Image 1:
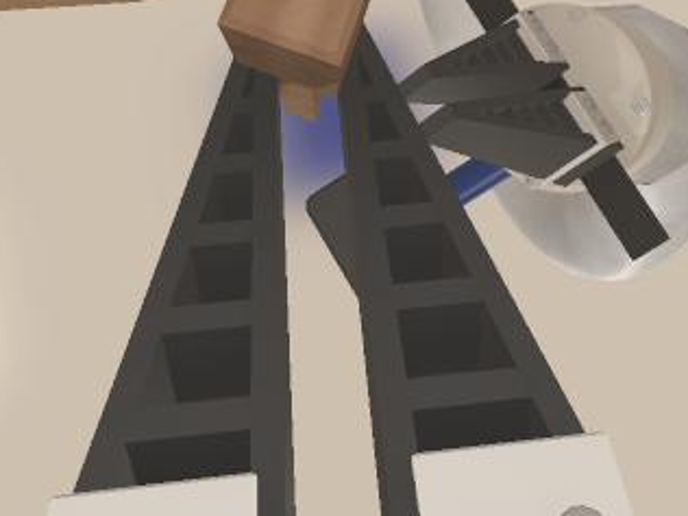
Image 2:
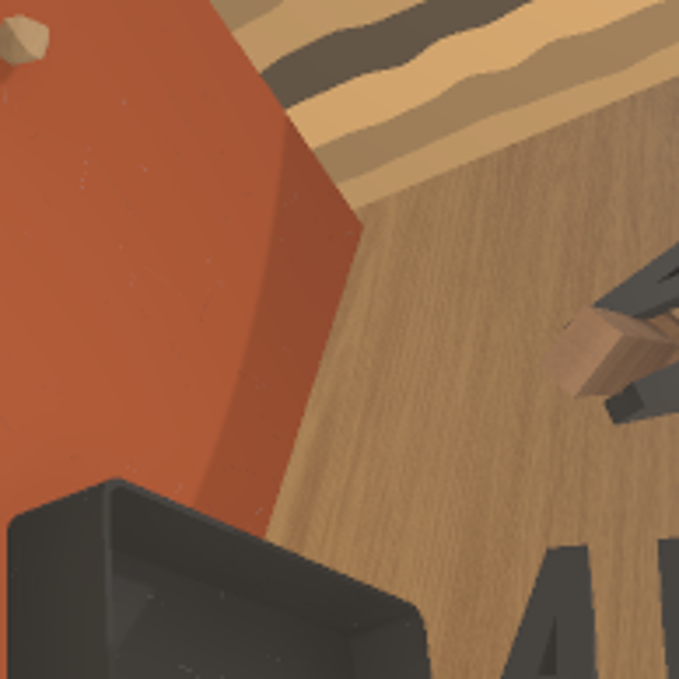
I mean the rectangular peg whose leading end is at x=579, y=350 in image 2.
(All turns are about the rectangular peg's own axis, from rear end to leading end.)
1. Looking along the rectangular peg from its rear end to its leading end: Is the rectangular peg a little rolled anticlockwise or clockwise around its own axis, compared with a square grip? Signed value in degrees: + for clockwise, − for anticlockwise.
+24.3
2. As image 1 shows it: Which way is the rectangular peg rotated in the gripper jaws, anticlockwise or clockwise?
Clockwise
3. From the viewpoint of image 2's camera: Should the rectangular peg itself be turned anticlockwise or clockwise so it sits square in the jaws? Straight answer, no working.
Clockwise
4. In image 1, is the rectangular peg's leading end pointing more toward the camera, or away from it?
Away
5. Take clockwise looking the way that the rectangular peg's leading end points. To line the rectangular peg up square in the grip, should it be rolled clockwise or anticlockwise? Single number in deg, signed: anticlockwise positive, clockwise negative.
+24.3
